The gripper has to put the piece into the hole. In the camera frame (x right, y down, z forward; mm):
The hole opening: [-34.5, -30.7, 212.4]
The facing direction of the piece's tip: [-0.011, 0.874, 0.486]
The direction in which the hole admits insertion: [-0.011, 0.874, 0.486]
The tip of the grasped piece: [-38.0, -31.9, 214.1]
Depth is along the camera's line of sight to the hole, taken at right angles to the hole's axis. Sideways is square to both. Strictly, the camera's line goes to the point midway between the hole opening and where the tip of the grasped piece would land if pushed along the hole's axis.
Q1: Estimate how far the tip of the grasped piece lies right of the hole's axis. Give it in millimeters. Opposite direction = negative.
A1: -3.1
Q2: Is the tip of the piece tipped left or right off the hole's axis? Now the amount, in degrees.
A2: 0°
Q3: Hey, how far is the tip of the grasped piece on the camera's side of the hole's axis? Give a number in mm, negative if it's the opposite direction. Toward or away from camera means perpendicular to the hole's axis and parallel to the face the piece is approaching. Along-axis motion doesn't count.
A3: -2.6
